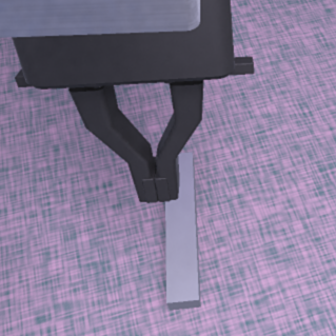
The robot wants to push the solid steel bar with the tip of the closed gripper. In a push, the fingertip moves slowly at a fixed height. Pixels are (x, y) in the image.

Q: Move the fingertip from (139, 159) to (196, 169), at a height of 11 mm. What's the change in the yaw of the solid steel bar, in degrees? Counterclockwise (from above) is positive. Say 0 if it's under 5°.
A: -25

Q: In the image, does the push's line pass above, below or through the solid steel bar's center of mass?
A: Above it

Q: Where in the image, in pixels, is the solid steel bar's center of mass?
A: (181, 225)

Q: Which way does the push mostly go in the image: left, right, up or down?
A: right
